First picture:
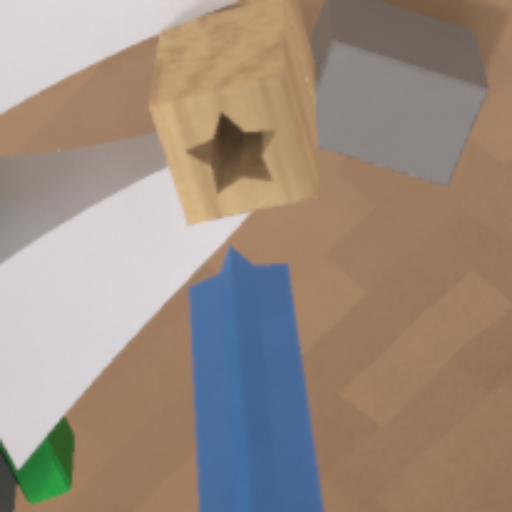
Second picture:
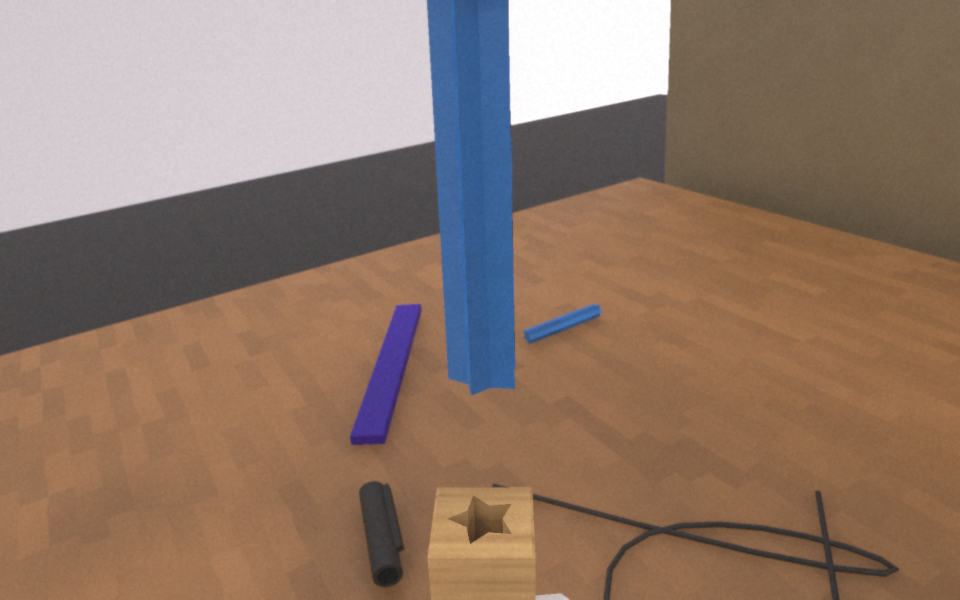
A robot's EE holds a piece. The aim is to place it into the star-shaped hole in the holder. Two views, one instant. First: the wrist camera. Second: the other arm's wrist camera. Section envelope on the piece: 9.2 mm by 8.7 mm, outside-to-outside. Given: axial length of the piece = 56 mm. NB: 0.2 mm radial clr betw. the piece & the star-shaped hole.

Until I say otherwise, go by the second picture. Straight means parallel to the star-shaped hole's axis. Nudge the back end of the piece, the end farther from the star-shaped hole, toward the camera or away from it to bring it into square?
Toward the camera
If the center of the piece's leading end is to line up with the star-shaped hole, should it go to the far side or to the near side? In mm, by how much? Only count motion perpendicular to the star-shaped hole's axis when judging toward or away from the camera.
near side, 1.0 mm
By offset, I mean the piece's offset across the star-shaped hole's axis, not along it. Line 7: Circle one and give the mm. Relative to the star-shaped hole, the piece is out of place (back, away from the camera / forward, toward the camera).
Back, away from the camera, 1.0 mm
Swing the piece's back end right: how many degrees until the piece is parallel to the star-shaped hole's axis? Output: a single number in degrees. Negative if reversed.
0
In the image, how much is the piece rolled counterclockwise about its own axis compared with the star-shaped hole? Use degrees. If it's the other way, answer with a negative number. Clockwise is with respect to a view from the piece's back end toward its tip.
-1
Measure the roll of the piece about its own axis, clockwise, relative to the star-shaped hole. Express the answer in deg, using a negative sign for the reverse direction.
1
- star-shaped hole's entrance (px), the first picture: (234,154)
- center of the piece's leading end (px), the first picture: (242,288)
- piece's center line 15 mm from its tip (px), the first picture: (252,390)
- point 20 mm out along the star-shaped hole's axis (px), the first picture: (228,264)
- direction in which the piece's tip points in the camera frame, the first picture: [-0.04, -0.37, 0.93]
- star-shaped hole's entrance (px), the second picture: (482,518)
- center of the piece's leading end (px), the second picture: (485,378)
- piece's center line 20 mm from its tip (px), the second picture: (479,229)
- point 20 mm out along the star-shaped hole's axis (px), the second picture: (477,400)
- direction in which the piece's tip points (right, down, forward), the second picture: [0.03, 0.93, 0.36]
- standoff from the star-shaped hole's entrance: 22.7 mm
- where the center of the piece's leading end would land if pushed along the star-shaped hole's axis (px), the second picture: (490,513)
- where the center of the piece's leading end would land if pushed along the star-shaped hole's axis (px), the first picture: (247,160)
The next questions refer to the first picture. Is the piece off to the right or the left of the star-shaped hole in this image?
The right
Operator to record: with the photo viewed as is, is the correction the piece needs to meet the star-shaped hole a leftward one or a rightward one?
Leftward
